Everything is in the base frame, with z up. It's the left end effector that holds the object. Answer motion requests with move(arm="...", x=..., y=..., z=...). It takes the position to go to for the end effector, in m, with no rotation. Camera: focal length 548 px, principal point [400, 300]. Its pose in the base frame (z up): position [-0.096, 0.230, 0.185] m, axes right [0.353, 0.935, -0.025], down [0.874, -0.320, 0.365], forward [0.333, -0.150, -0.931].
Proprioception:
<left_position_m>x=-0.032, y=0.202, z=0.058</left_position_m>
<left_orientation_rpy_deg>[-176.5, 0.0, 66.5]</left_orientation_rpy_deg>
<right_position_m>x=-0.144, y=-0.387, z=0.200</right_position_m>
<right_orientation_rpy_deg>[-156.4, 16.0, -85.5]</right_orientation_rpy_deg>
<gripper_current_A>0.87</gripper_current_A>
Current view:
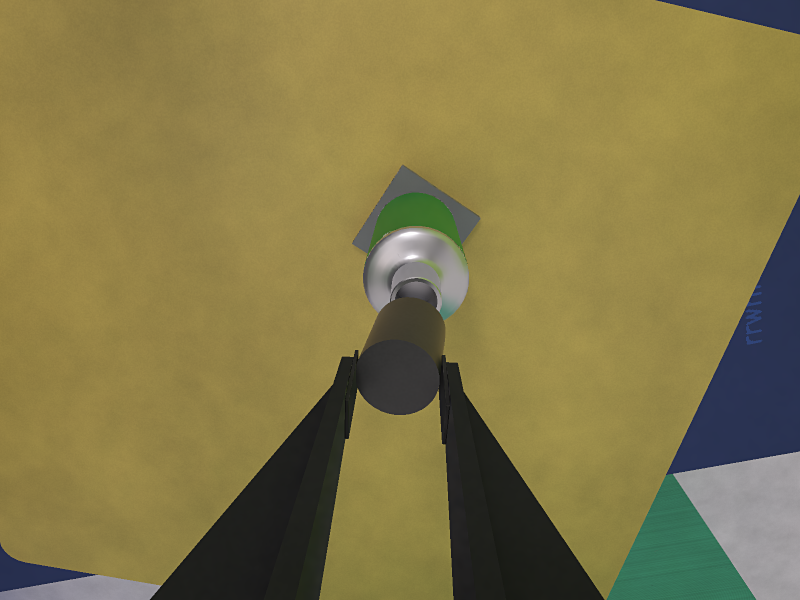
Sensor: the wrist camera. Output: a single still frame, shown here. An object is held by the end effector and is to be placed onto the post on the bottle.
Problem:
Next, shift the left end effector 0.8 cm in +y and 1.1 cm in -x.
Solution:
move(arm="left", x=-0.043, y=0.210, z=0.058)
